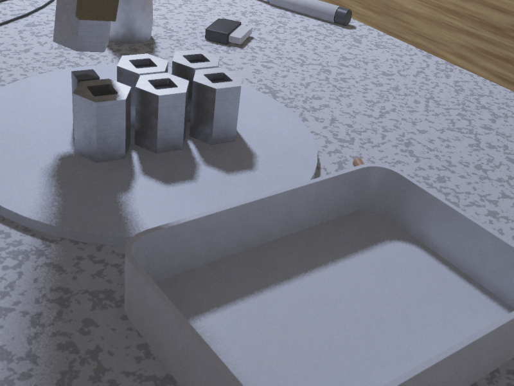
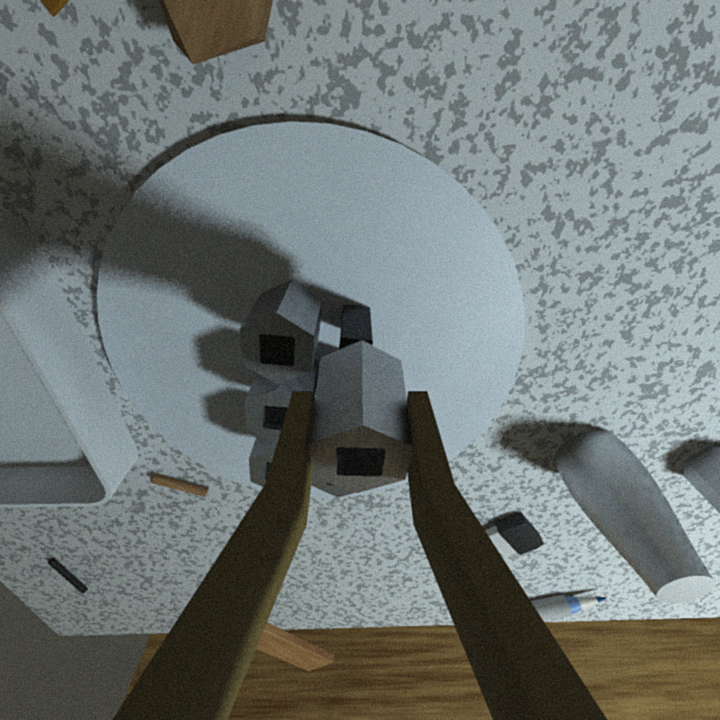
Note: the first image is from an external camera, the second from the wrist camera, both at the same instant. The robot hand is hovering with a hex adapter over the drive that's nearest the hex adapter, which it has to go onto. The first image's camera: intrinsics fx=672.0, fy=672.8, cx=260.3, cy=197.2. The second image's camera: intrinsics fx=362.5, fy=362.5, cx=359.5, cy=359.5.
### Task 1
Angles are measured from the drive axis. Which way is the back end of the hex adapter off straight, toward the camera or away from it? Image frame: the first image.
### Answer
Away from the camera, by 3°.
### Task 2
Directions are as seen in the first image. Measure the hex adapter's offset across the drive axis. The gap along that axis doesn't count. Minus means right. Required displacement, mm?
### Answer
-1.8 mm
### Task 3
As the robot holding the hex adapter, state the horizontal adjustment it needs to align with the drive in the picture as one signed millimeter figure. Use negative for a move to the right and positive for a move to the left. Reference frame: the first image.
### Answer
-1.8 mm
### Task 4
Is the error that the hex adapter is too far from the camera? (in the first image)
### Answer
Yes
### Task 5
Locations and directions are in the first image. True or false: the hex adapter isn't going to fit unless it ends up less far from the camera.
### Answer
True
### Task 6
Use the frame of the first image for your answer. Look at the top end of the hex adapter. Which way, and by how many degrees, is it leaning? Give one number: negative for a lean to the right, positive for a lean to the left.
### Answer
-7°
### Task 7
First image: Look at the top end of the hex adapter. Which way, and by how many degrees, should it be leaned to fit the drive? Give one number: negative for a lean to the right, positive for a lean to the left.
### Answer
+7°
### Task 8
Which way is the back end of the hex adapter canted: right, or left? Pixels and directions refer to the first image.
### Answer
It's canted right.
